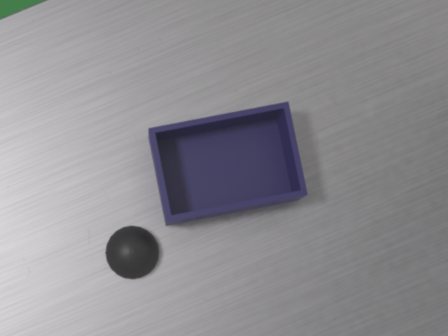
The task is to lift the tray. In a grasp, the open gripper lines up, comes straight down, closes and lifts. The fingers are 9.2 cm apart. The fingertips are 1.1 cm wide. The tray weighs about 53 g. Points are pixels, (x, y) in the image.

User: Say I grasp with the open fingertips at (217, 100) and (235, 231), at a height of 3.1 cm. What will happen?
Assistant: It's held firmly, and lifts cleanly.
